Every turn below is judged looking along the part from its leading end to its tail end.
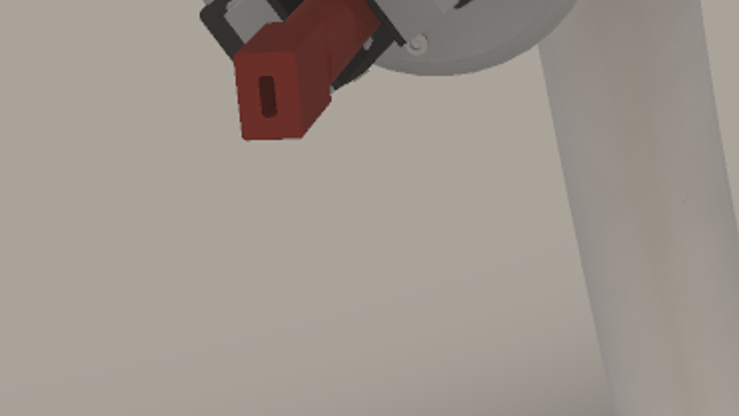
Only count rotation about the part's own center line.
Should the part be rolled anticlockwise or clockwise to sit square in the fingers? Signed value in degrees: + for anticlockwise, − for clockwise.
31.7

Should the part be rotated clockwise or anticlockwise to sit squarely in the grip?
Anticlockwise
